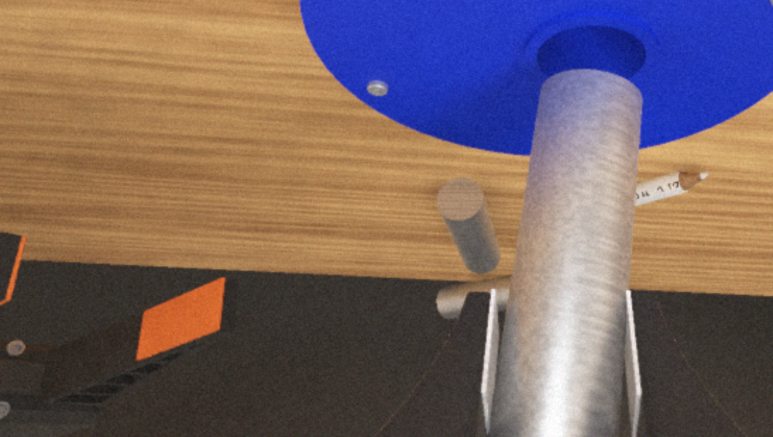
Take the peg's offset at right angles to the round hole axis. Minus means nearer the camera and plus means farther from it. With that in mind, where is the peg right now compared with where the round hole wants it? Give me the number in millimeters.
+2 mm

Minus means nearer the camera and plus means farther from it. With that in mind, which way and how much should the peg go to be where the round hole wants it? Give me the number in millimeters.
-2 mm

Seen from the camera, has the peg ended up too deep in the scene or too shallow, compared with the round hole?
Too deep

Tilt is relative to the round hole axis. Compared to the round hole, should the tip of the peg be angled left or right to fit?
Left.
